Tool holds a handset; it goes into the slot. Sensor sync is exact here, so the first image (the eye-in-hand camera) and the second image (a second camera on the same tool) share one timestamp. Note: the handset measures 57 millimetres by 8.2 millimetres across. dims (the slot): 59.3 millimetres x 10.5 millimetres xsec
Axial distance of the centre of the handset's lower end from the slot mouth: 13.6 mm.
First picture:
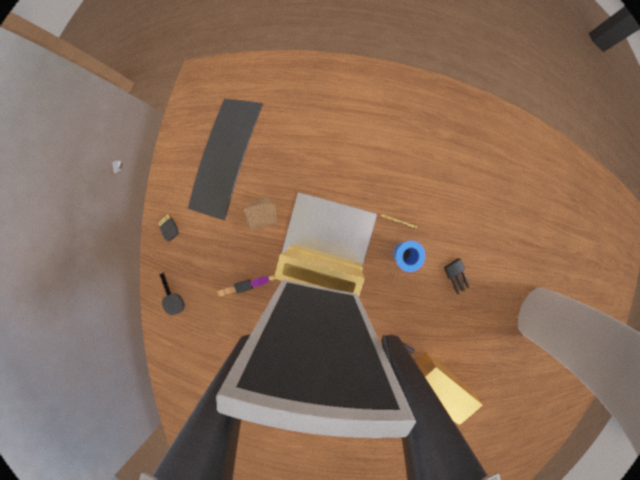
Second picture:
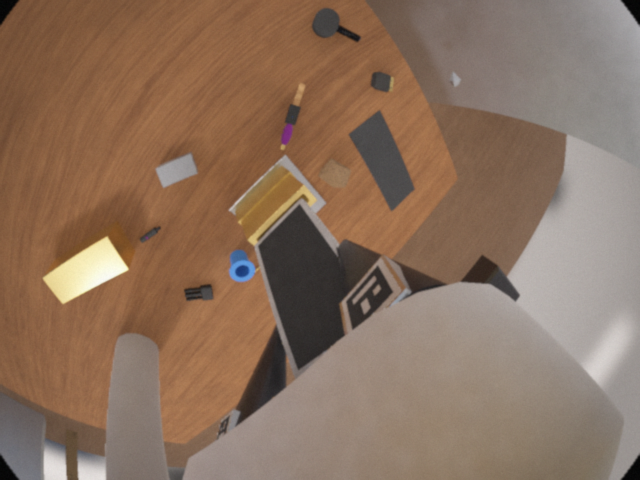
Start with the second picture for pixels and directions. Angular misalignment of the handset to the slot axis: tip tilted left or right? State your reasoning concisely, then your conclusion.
Tip at [280, 225]
50 mm back along its center line: [297, 261]
If it were straight, that would be at [302, 257]
The difference has a component of 5.3 px left
At about 1.46 px/mm, that's 5.3 / 1.46 = 3.6 mm
Its rear end leans asin(3.6 / 50) = 4° that way, so its tip points right
Answer: right
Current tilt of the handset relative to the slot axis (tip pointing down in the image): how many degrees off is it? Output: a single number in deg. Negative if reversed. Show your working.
Tip at [280, 225]
50 mm back along its center line: [297, 261]
If it were straight, that would be at [302, 257]
The difference has a component of 2.5 px down in the image
At about 1.23 px/mm, that's 2.5 / 1.23 = 2.0 mm
Its rear end leans asin(2.0 / 50) = 2° that way, so its tip points up in the image
Answer: -2
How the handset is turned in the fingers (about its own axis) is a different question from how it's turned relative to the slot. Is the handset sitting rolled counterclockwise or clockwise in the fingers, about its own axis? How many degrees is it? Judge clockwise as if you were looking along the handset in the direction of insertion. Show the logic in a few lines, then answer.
Across its tip, its midline runs from [257, 248] to [304, 200]
Square in the fingers, that would run from [262, 251] to [299, 196]
So it's rolled about 12° clockwise
Answer: 12 deg clockwise
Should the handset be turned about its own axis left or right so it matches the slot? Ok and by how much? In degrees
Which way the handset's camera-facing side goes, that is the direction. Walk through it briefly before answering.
Across its tip, its midline runs from [257, 248] to [304, 200]
Matched to the slot, that would run from [255, 247] to [306, 202]
So it's rolled about 4° left
Answer: 4 deg right
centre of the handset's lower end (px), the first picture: [319, 292]
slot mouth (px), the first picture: [318, 278]
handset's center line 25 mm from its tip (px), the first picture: [319, 304]
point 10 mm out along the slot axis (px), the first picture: [317, 282]
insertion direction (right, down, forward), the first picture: [0.08, -0.07, 0.99]
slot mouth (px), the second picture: [282, 219]
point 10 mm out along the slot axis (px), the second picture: [286, 224]
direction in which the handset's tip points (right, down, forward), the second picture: [-0.36, -0.52, 0.77]
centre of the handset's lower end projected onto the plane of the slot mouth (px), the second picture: [275, 218]
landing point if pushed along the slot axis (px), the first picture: [320, 287]
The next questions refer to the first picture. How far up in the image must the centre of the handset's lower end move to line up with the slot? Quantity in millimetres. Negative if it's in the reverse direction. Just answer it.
6.7
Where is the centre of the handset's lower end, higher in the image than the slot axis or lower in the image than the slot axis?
lower
